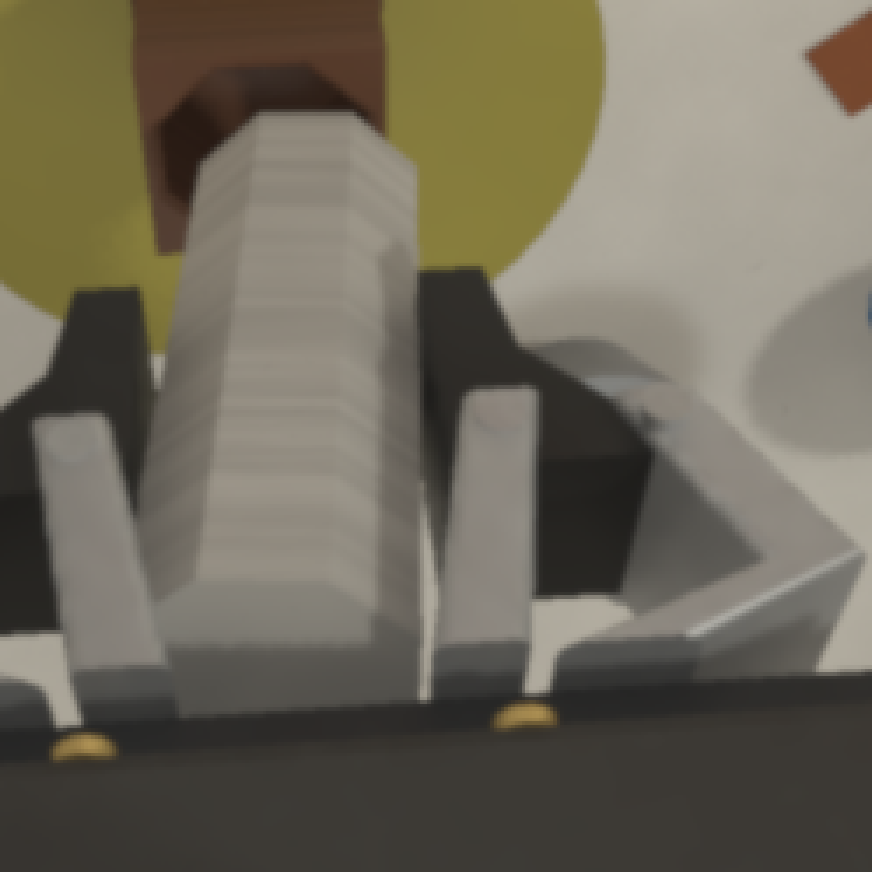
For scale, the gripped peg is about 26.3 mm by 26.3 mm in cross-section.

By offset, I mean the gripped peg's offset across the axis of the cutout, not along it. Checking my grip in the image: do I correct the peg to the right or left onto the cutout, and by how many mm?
Left, 5.2 mm
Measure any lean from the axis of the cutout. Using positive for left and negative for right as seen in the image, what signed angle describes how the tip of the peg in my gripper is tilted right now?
-6°
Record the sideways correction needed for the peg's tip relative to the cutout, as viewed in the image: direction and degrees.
Left, 6°
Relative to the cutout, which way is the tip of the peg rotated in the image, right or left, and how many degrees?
Right, 6 degrees
